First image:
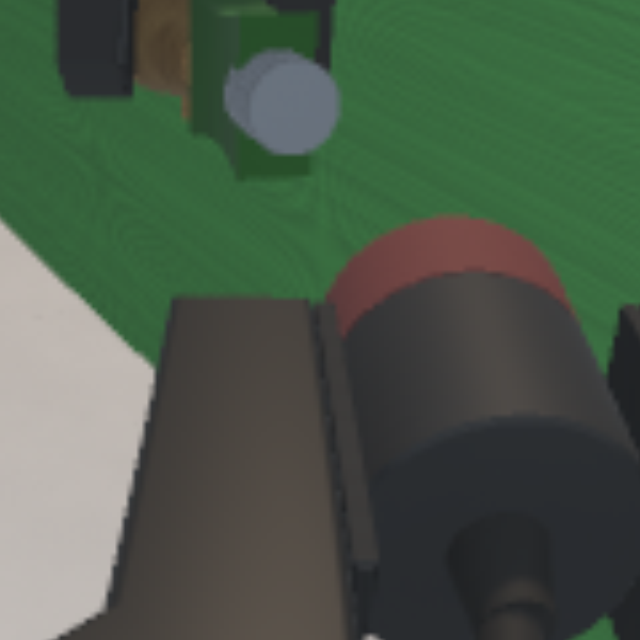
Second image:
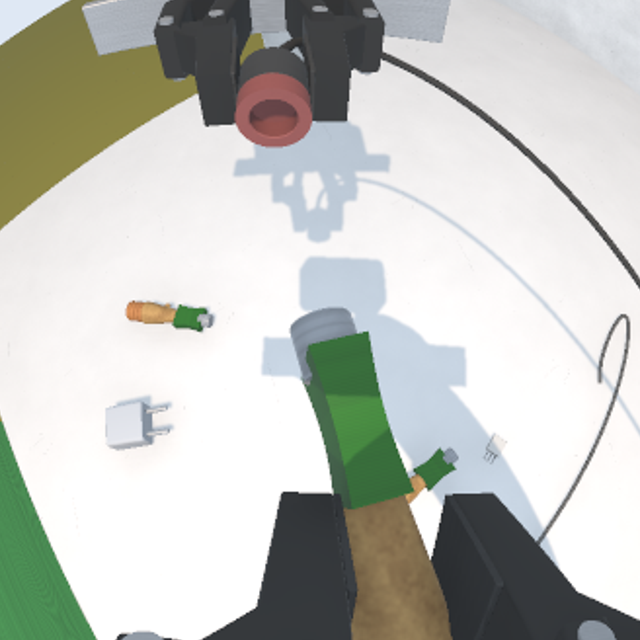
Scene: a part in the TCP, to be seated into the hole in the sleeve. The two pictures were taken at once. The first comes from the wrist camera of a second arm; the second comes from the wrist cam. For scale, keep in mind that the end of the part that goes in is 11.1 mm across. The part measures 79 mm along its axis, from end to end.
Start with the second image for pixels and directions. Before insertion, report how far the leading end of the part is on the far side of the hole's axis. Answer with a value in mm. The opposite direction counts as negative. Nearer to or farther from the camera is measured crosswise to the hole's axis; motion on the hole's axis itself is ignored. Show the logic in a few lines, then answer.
The second image: tip at (319, 320), hole at (273, 119)
The first image: tip at (295, 108), hole at (443, 332)
Let g be the gap along the axis, d the offset away from the second image's camera, and s the offset to the right in the second image
s ≈ 8.2 mm
In the second image it looks 33.4 mm out along the axis: 0.56 g + 0.82 d - 0.05 s = 33.4
In the first image it looks 28.4 mm out along the axis: 0.52 g - 0.79 d + 0.31 s = 28.4
Solving: g = 55.1 mm, d = 3.6 mm
So: 3.6

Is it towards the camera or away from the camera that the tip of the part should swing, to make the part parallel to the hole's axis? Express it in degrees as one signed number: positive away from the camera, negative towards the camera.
9

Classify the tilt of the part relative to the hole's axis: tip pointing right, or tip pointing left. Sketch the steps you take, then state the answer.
Tip at (319, 320)
50 mm back along its center line: (394, 609)
If it were straight, that would be at (316, 630)
The difference has a component of 83.7 px right
At about 6.32 px/mm, that's 83.7 / 6.32 = 13.2 mm
Its tail end leans asin(13.2 / 50) = 15° that way, so its tip points left
So: left

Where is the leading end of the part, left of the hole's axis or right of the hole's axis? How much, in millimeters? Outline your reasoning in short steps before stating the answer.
Tip at (319, 320), hole at (273, 119)
Gap along the axis ≈ 54.8 mm
Pushed straight in, it lands at (308, 130)
Its miss has a component of 34.6 px right
Scale that way ≈ 4.23 px/mm
Offset = 34.6 / 4.23 = 8.2 mm
So: 8.2 mm right
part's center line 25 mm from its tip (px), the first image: (235, 69)
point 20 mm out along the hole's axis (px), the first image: (409, 213)
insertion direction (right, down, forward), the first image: [-0.14, 0.38, -0.91]
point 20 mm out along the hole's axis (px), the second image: (273, 171)
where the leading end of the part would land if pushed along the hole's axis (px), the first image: (323, 370)
